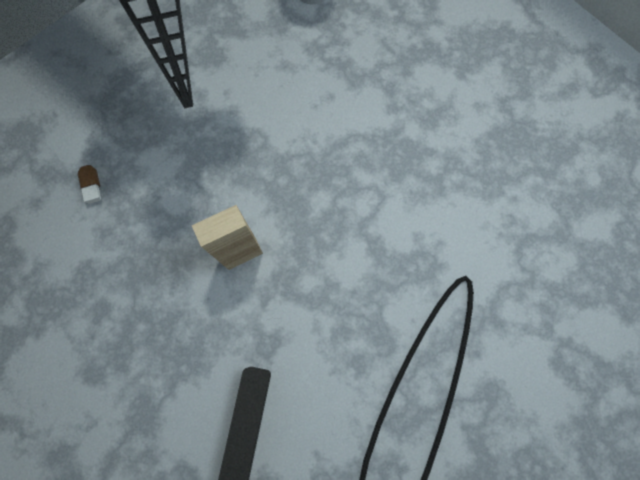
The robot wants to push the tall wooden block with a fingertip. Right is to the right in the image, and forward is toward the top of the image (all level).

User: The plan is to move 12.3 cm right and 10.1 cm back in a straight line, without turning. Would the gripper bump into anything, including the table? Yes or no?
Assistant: No
